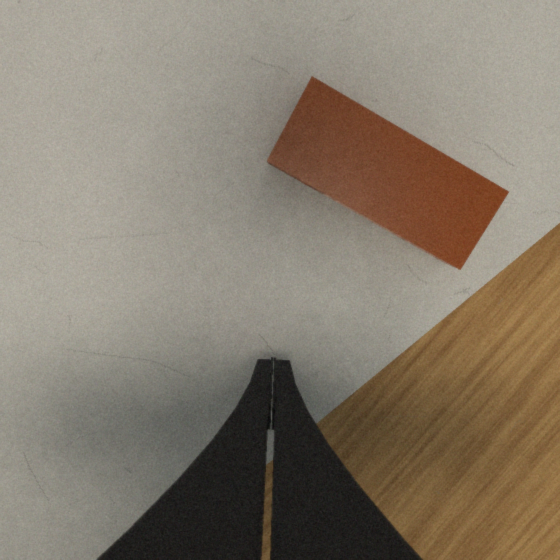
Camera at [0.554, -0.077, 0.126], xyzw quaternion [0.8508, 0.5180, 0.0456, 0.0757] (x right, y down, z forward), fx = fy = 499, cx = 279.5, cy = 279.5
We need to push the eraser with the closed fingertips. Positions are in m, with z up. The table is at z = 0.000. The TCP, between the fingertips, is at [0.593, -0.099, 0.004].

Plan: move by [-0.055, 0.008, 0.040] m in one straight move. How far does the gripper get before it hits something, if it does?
All the way

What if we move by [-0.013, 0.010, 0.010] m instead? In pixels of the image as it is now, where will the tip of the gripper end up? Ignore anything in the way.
[286, 316]

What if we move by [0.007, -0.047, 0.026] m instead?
[91, 534]

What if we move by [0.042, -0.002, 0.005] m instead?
[340, 517]

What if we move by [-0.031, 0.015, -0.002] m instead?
[268, 233]
